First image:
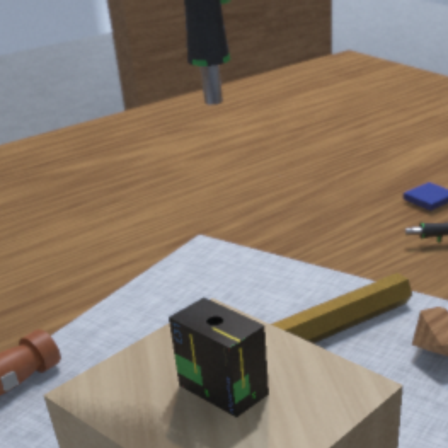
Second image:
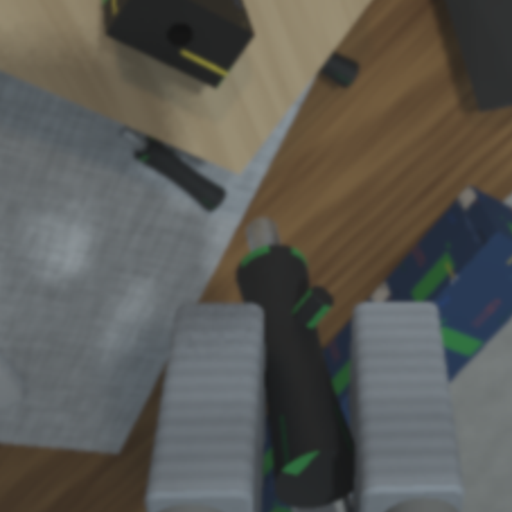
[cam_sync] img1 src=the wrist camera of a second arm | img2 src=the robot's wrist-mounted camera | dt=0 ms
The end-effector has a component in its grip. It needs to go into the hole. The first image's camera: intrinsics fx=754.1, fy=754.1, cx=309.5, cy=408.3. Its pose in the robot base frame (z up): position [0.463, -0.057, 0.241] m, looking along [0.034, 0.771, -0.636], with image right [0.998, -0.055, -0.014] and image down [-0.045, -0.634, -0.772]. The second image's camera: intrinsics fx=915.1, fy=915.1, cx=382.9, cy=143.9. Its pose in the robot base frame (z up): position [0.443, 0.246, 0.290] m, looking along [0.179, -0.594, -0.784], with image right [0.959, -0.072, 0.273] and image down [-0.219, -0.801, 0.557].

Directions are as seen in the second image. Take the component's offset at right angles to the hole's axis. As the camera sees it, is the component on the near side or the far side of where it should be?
the far side
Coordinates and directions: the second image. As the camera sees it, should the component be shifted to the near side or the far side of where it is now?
the near side
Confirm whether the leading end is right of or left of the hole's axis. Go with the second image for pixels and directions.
Right
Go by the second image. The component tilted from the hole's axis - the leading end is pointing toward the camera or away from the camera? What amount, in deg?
0°
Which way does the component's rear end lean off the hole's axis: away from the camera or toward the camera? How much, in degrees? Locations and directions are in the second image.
0°
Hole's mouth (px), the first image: [214, 320]
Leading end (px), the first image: [213, 102]
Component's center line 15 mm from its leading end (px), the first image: [206, 40]
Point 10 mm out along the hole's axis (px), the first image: [211, 293]
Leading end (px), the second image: [261, 229]
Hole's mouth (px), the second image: [180, 34]
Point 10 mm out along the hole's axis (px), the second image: [184, 57]
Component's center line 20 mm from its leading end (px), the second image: [282, 317]
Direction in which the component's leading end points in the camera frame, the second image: [-0.25, -0.56, 0.79]
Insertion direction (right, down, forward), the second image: [-0.27, -0.56, 0.78]
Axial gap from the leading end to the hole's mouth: 68 mm
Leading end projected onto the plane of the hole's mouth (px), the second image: [208, 32]
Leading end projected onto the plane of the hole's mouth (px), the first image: [233, 321]
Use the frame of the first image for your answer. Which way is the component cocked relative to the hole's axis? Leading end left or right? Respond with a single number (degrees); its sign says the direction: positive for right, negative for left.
1
